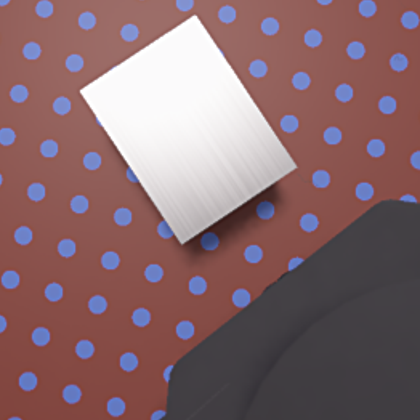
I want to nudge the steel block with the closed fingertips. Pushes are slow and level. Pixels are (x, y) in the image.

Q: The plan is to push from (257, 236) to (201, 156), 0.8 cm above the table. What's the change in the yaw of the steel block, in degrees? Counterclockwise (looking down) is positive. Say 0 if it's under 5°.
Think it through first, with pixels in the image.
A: In the image, it goes mostly up.
The center of mass is at (188, 134).
The push's line passes through the center of mass.
Pushing up, through the center of mass, slides it with almost no turn.
Answer: 0
